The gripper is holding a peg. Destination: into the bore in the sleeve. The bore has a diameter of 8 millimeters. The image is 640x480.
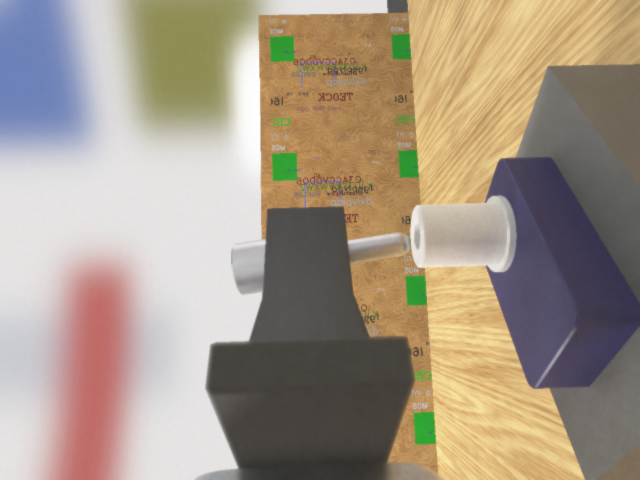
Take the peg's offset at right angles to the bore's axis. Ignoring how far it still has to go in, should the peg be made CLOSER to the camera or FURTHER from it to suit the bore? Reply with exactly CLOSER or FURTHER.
FURTHER

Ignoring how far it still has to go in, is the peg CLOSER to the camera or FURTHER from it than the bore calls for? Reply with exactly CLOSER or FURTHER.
CLOSER

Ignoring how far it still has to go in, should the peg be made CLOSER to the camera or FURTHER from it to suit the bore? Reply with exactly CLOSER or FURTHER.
FURTHER

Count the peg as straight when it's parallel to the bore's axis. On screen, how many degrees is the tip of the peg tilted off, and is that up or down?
7°, up

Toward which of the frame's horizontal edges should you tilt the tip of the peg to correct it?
Toward the bottom edge

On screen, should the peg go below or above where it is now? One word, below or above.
above

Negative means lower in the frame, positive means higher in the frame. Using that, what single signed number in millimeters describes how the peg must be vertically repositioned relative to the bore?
+1.7 mm

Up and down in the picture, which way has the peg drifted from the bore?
Down

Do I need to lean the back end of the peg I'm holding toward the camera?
Yes.
